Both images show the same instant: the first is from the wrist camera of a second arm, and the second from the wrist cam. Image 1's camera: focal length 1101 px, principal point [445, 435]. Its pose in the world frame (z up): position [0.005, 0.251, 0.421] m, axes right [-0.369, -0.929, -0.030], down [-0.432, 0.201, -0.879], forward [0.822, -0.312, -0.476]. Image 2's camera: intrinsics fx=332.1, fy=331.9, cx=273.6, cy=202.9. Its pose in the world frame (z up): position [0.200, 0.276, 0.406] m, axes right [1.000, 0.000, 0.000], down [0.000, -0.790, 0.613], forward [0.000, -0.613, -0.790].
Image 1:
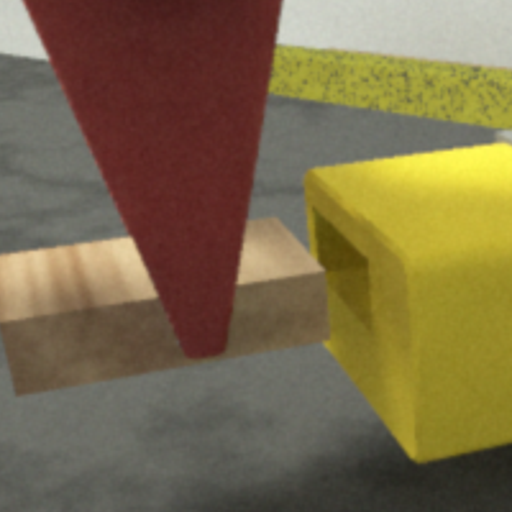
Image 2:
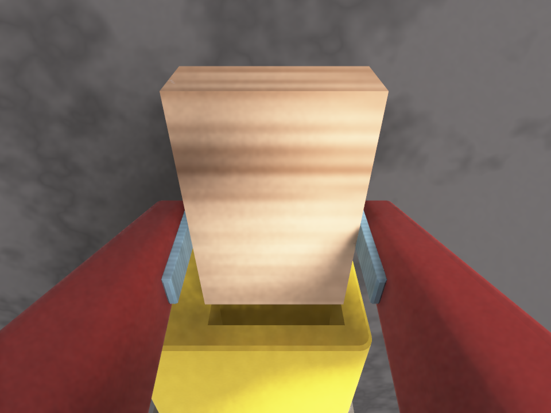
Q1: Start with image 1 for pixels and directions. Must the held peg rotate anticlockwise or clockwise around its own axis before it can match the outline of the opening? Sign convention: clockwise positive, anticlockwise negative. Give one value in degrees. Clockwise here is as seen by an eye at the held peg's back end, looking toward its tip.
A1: 0
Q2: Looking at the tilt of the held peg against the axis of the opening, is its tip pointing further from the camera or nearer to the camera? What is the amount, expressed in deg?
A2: 0°
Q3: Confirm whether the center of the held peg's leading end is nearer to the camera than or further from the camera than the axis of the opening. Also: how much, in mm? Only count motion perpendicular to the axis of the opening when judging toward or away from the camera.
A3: 0.5 mm nearer
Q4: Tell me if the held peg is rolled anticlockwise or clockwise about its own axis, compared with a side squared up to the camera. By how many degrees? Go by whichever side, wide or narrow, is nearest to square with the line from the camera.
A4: 20° clockwise
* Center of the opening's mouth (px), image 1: [341, 267]
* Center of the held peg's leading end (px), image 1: [302, 275]
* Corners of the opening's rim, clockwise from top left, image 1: [312, 205], [368, 259], [373, 335], [318, 273]
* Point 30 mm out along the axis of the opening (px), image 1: [184, 292]
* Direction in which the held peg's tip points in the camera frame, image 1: [0.93, -0.20, 0.31]
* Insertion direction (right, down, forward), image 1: [0.93, -0.20, 0.31]
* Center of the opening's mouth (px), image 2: [276, 301]
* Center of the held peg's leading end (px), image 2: [274, 283]
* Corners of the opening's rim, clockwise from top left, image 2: [215, 281], [336, 281], [344, 325], [207, 325]
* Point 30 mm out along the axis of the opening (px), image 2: [276, 221]
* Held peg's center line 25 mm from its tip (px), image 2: [274, 210]
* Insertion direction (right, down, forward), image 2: [0.00, 0.79, 0.61]
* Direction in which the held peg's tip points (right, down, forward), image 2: [0.00, 0.79, 0.61]
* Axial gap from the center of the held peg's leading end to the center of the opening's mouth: 7.9 mm
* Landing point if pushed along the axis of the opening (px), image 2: [274, 301]
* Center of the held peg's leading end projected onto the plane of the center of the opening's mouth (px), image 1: [342, 269]
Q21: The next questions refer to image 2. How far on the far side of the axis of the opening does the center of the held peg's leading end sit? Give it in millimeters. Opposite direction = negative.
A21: 0.2
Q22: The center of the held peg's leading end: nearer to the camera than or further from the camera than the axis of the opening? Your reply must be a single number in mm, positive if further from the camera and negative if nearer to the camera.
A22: 0.2
